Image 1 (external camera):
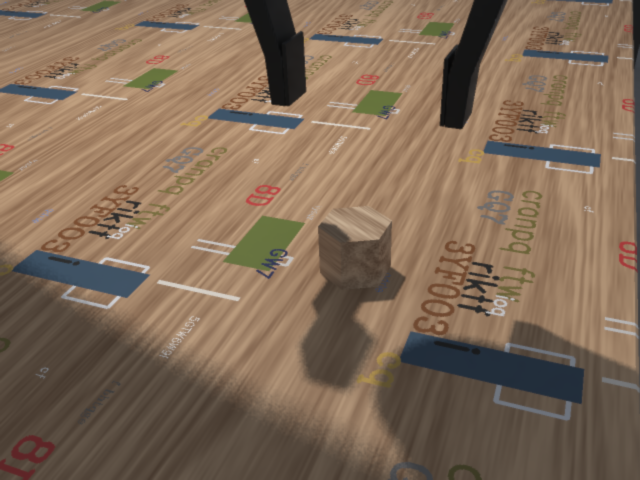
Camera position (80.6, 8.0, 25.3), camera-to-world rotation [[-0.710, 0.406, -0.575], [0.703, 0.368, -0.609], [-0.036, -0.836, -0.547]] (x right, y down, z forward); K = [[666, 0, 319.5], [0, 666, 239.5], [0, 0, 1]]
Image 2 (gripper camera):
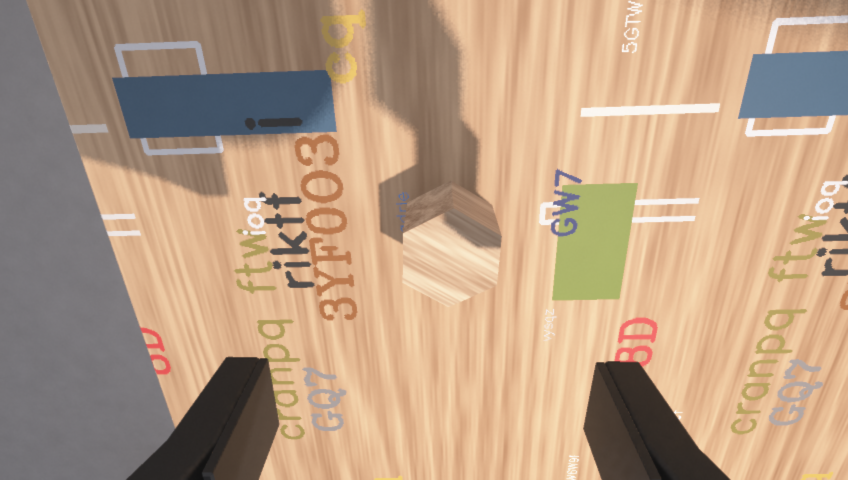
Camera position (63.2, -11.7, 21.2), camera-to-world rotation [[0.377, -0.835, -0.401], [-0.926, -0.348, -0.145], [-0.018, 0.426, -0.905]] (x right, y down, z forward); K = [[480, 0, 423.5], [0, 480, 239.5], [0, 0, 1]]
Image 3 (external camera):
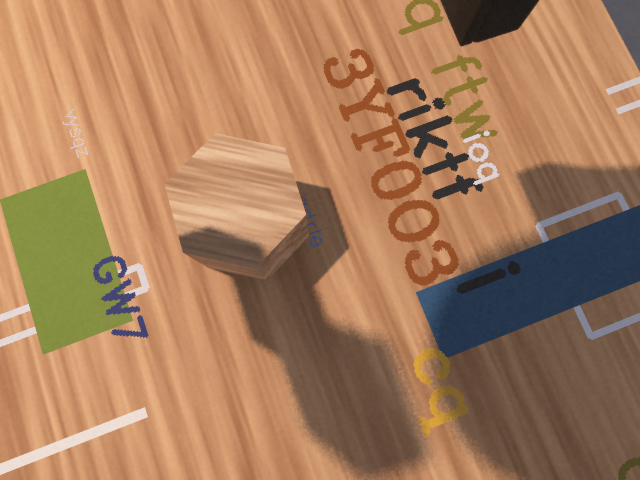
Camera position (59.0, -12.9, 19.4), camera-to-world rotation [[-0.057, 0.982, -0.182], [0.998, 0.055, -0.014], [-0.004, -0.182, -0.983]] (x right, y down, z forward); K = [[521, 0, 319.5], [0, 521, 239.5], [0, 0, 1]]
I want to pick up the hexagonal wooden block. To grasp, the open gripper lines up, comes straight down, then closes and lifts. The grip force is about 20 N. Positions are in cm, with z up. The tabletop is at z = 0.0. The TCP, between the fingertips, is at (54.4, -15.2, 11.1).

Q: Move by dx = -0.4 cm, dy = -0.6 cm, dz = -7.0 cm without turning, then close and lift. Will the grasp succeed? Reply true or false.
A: false

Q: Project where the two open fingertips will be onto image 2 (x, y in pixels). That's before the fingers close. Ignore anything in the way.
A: (336, 281) and (545, 283)

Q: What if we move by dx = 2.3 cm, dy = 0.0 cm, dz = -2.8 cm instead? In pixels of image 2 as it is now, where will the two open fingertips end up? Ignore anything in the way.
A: (320, 274) and (601, 276)

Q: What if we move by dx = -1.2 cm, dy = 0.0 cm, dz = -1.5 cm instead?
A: (279, 384) and (554, 388)
